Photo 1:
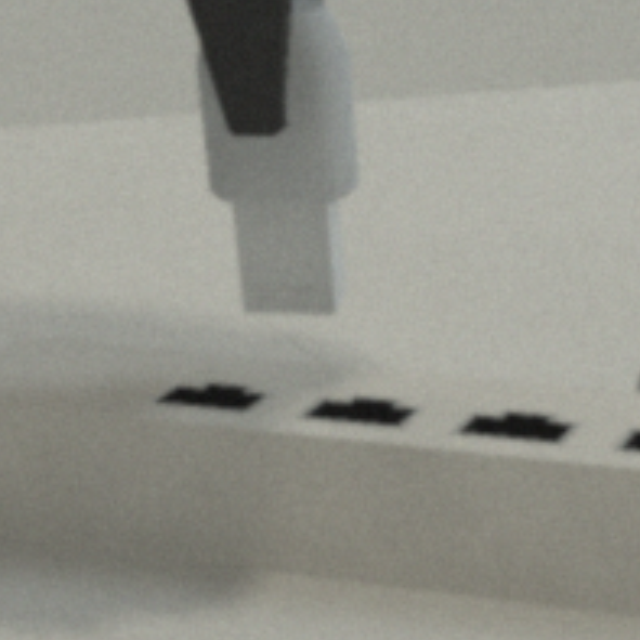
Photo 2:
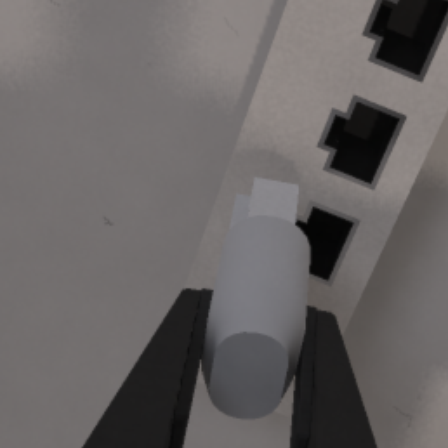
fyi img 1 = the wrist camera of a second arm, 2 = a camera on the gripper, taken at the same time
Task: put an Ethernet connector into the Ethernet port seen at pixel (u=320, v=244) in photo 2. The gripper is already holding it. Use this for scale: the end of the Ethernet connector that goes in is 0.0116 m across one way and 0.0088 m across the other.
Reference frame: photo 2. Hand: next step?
Swing the Ethernet connector's back end 8° left, pivoting on its tip. Roll it 9° clockwise, as seen from its back end. Move the Ethernet connector 9.0 mm right and 8.0 mm away from the camera. Then push it straight in.
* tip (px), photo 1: (295, 304)
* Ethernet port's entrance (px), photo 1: (211, 398)
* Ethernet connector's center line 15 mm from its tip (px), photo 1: (285, 189)
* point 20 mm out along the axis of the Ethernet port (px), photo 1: (204, 239)
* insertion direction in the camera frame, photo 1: [0.01, 0.94, 0.34]
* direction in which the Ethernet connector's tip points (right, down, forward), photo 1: [0.05, 0.89, 0.46]
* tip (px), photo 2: (270, 213)
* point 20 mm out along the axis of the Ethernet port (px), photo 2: (299, 311)
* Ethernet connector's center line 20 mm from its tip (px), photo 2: (260, 290)
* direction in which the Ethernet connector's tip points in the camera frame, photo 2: [0.00, -0.50, 0.87]
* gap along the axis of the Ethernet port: 10.2 mm
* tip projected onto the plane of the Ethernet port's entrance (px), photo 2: (283, 183)
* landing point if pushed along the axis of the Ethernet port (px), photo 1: (298, 383)
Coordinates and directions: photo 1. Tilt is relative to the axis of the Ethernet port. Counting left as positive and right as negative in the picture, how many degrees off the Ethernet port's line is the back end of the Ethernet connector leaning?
3°
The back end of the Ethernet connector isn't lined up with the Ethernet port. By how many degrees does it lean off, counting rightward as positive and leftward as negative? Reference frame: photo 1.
-3°
